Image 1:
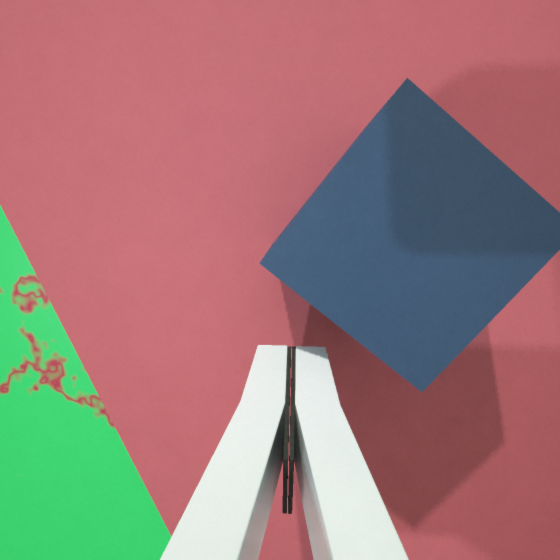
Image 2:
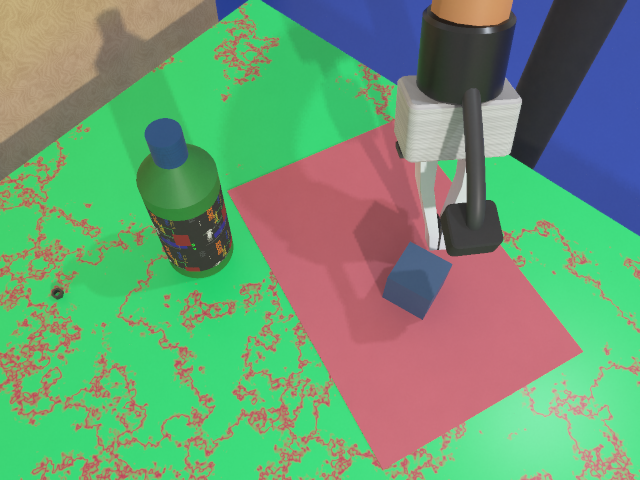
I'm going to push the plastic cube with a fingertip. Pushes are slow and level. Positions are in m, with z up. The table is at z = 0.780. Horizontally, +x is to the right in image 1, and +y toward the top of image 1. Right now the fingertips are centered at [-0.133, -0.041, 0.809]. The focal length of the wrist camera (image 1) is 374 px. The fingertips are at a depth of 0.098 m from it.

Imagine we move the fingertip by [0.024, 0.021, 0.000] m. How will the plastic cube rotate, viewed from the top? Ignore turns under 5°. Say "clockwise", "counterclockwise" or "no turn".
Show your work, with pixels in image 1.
The push goes from [290, 372] to [387, 295].
In image 1, it goes mostly right.
The center of mass is at [388, 238]. Projected to the push's height, it's at [394, 240].
The push's line passes below the center of mass.
Pushing right, below the center of mass, turns it counterclockwise.
Answer: counterclockwise

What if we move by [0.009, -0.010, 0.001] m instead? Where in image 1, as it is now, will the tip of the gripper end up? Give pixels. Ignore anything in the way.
[324, 410]

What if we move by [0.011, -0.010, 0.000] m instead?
[331, 408]
